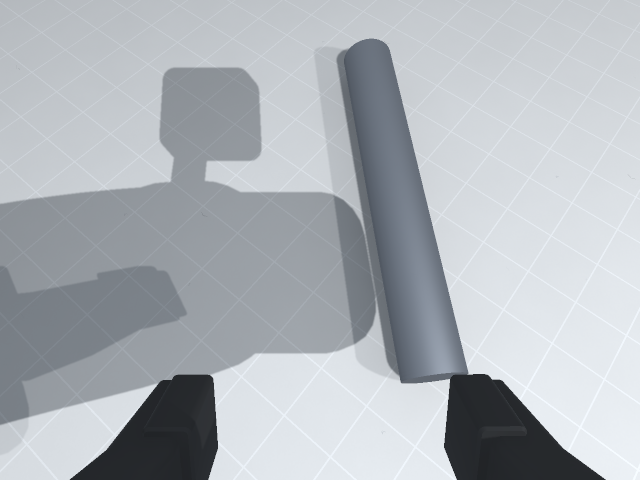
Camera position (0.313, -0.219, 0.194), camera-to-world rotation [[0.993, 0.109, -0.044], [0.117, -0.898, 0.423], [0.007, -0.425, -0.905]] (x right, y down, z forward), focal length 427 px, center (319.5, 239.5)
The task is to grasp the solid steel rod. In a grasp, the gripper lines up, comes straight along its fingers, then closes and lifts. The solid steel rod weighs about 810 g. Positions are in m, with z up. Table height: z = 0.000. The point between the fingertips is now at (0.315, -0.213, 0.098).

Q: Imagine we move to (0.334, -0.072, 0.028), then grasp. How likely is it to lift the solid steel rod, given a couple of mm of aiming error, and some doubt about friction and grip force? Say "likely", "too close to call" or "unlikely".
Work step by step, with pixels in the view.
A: Open fingertips: (346, 121) and (443, 121)
Their height above the table: 0.028 m
Way in: clear.
The fingers overlap it by 0.006 m from their tips.
They meet a corner or a slope.
That's too steep for friction to hold.
Answer: unlikely
